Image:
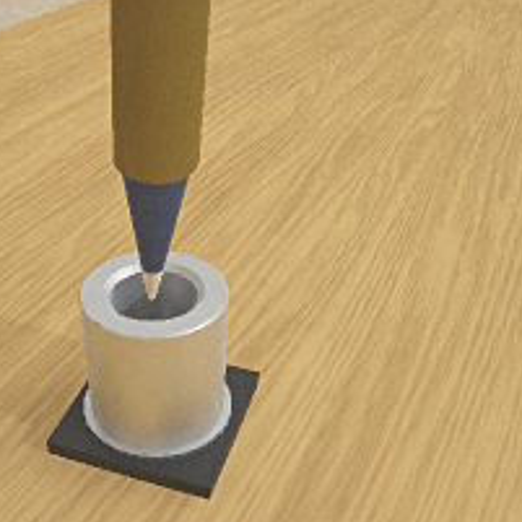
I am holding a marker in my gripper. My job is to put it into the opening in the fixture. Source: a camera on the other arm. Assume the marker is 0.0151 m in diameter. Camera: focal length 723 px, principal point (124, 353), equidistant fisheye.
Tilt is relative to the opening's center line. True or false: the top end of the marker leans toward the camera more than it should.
True

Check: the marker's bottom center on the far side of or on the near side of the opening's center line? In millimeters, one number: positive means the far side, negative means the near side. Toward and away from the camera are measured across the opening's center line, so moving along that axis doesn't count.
-14

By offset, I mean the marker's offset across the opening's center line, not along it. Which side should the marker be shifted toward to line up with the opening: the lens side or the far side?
the far side

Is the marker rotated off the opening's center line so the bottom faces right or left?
left
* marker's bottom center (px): (151, 297)
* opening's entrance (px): (153, 289)
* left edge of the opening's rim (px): (108, 291)
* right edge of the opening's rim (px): (198, 288)
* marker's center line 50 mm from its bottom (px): (158, 82)
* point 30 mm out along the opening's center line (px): (148, 171)
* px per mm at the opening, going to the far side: 2.5
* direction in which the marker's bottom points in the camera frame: [0.00, 0.64, 0.77]

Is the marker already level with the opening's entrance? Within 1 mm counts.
no
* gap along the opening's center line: 8 mm
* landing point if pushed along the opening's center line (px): (152, 328)
